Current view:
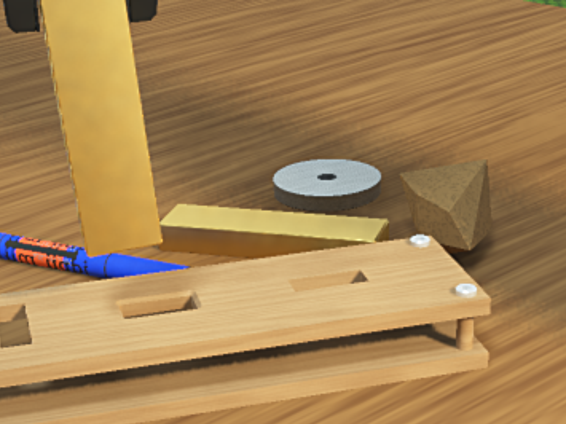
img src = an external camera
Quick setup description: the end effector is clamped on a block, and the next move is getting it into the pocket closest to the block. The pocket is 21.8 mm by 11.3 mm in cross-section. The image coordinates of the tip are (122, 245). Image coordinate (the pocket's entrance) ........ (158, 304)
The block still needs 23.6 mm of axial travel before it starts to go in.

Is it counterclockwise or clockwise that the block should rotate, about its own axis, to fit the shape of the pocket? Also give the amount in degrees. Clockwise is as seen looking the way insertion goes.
0 deg
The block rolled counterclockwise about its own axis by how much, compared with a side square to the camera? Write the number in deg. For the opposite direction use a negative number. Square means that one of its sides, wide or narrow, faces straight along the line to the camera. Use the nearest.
5
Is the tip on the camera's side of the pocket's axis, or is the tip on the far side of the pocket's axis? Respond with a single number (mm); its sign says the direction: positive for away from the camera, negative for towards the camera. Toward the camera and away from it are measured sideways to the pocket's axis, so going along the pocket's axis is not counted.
-10
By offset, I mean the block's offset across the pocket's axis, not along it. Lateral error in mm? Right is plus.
-8 mm
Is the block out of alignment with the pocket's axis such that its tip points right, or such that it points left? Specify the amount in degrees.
right, 3 deg
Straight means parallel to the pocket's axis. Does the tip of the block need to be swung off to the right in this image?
No.
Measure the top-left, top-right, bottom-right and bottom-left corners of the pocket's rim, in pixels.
(118, 301), (191, 291), (198, 307), (124, 317)
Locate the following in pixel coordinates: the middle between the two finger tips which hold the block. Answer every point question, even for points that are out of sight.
(82, 23)
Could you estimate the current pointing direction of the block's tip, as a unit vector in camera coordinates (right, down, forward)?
[0.10, 0.87, 0.48]
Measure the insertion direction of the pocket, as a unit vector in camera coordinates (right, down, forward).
[0.04, 0.88, 0.48]
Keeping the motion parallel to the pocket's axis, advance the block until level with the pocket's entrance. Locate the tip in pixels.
(130, 321)
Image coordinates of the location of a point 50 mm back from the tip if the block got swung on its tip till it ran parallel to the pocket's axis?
(104, 66)
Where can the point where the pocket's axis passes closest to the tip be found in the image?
(151, 229)
